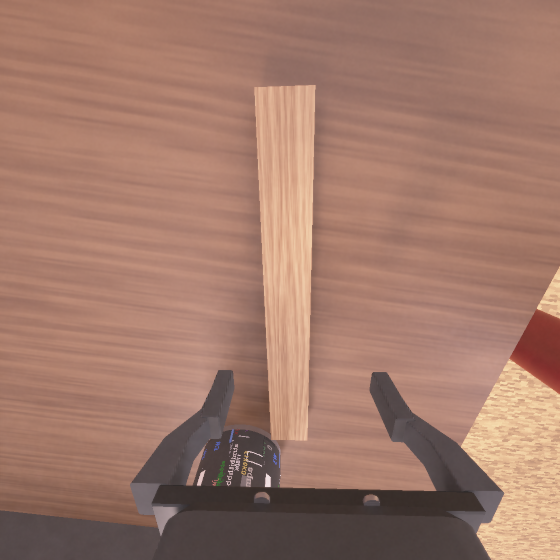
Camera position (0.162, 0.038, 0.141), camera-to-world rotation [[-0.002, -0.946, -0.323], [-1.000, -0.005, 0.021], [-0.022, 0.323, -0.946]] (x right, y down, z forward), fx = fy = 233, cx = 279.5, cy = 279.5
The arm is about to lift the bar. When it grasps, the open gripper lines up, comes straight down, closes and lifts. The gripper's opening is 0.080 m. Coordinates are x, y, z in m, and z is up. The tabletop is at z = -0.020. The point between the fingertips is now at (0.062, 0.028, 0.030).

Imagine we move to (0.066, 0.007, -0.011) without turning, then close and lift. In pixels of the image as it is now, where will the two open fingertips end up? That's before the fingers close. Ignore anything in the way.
(272, 334) and (379, 335)

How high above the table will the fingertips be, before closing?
0.009 m

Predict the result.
A finger hits the bar on the way in.

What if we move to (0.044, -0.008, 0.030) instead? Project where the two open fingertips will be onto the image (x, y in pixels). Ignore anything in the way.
(293, 404) and (425, 406)

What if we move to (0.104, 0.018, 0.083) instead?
(221, 392) and (479, 396)

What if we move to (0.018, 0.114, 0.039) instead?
(97, 444) and (225, 446)

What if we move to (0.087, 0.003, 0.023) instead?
(276, 336) and (414, 337)

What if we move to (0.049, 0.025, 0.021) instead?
(243, 385) and (368, 386)

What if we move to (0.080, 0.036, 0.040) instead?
(211, 365) and (365, 366)
